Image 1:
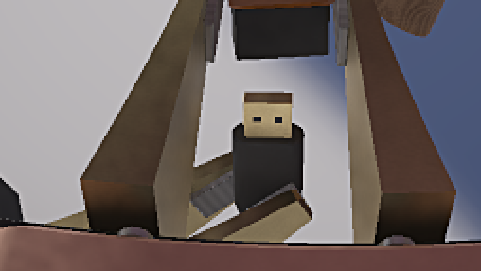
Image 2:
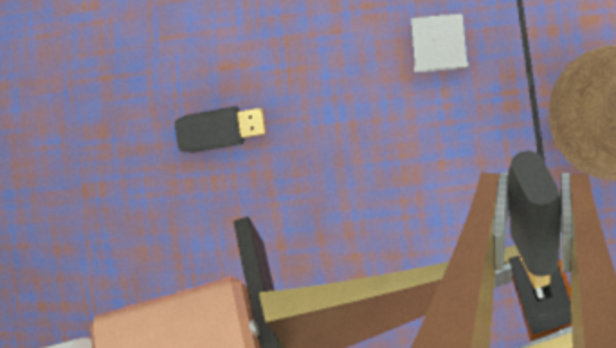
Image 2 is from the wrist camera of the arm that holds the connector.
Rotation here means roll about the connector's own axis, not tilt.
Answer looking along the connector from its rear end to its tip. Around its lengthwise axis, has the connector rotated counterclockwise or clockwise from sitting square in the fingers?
counterclockwise
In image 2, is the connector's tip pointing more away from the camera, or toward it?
away
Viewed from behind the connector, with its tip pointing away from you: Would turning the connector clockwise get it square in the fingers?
yes
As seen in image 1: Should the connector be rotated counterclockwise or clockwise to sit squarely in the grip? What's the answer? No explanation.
counterclockwise
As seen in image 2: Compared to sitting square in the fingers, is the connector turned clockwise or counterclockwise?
counterclockwise
